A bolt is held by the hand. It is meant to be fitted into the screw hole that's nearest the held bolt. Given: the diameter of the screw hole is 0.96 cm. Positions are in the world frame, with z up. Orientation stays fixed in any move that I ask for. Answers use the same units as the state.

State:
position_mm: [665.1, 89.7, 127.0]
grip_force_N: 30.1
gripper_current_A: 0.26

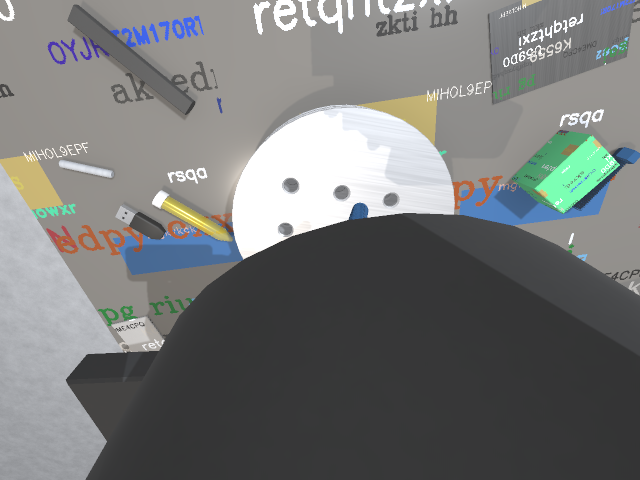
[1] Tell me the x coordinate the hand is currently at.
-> 665.1
